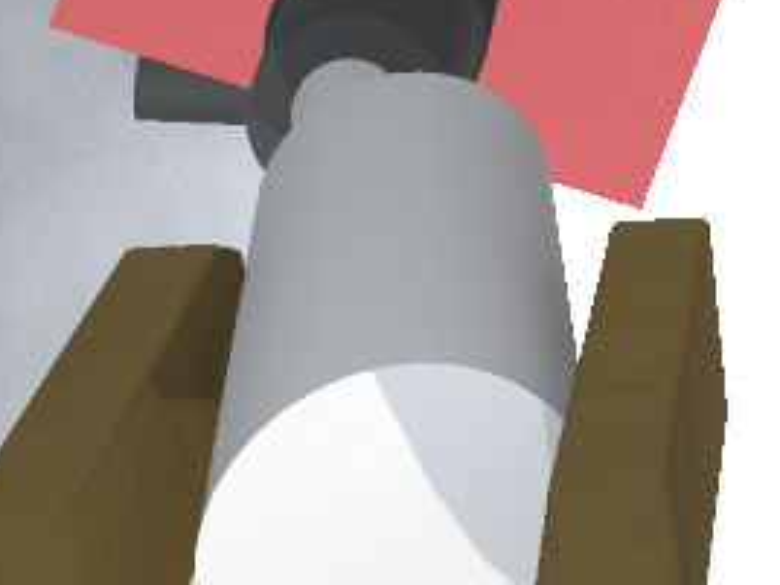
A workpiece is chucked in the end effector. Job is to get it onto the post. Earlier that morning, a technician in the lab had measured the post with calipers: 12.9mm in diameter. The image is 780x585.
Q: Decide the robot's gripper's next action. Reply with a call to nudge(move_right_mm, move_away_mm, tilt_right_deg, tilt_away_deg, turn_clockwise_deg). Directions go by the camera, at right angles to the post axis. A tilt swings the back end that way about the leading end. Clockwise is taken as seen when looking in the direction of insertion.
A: nudge(-4.8, -0.4, -7, -2, 0)
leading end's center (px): (406, 207)
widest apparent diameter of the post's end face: 74 px
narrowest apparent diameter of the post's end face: 68 px
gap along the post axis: 1.3 mm
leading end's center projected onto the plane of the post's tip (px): (409, 197)
